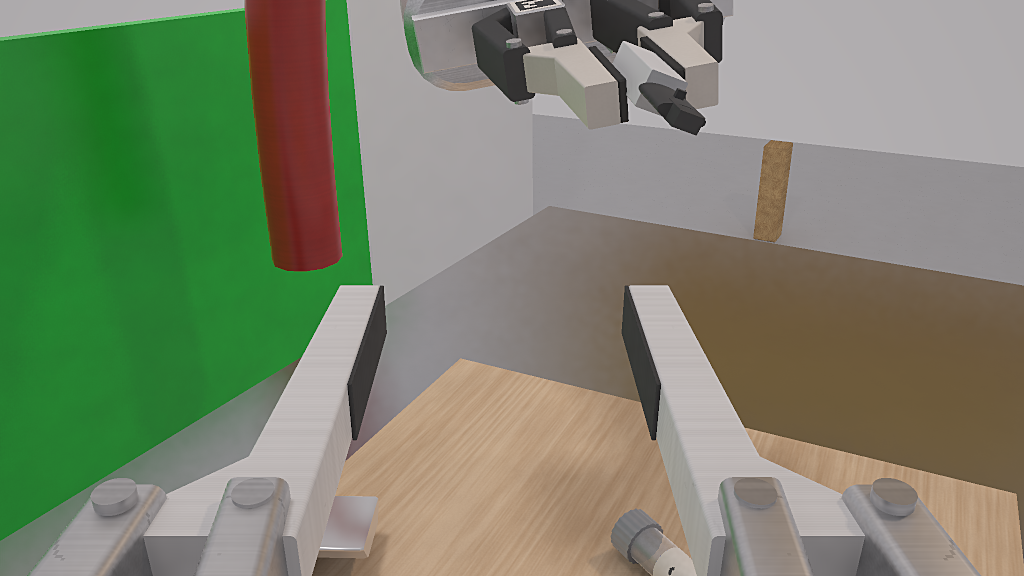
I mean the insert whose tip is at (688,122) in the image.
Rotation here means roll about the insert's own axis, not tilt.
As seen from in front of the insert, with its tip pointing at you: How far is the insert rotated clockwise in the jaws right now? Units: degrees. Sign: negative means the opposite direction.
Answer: 30
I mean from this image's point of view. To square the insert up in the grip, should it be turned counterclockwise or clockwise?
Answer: counterclockwise
